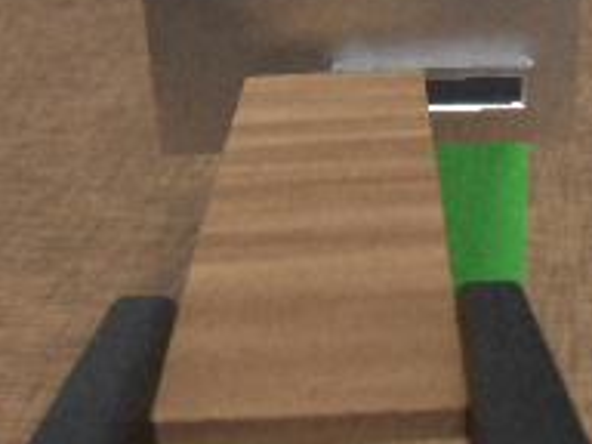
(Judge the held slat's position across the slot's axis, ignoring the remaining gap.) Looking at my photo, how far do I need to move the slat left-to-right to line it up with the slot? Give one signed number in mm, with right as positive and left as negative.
+15 mm
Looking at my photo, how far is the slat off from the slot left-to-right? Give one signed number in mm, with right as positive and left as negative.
-15 mm
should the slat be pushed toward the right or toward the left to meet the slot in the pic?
toward the right
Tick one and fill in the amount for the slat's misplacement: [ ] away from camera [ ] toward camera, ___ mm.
Toward camera, 3 mm
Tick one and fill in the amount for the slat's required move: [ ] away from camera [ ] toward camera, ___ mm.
Away from camera, 3 mm
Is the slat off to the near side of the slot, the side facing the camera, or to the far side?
near
